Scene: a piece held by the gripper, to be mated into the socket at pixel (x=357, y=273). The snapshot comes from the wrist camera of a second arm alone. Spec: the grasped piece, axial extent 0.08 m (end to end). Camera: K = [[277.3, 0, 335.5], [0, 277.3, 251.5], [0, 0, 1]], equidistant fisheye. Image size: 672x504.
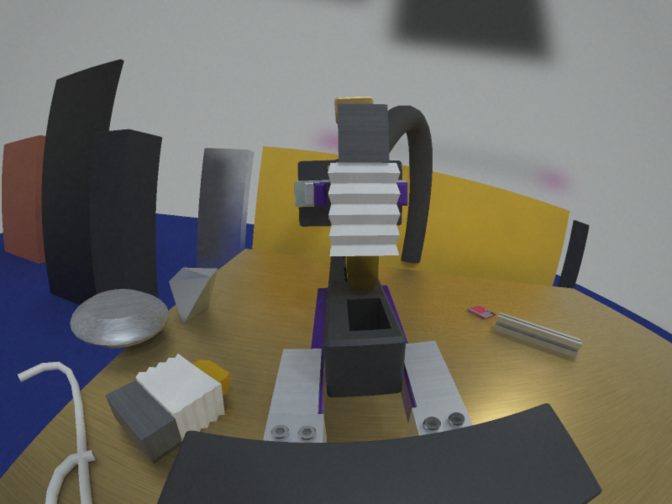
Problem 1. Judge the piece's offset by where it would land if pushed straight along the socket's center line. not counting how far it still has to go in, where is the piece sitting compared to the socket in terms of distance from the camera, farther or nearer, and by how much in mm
nearer, 18.0 mm
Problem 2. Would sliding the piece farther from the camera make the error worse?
No
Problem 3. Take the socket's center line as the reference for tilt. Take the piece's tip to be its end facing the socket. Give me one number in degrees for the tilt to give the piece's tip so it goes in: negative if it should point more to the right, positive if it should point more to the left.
-2°
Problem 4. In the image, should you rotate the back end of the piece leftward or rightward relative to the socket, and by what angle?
Leftward, 2°
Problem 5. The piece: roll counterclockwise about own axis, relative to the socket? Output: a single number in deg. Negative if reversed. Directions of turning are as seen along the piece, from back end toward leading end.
0
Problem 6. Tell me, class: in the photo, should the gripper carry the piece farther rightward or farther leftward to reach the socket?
It should carry it farther leftward.
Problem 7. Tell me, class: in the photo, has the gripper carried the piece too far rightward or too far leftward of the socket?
It has carried it too far rightward.
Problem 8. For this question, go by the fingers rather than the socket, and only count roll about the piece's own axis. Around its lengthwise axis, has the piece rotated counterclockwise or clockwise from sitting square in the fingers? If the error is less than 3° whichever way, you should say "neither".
neither
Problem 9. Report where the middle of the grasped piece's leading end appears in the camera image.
[360, 283]
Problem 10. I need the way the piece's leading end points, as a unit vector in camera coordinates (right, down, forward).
[0.02, 0.98, 0.21]
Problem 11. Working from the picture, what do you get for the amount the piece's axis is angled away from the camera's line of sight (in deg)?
71
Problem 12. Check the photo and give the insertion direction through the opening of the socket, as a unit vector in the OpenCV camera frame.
[0.04, 0.98, 0.21]
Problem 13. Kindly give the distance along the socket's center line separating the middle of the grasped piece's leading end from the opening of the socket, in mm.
0.3
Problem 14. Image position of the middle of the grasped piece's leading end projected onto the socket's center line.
[357, 272]
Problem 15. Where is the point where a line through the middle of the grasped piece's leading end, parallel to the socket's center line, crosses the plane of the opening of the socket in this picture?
[360, 284]
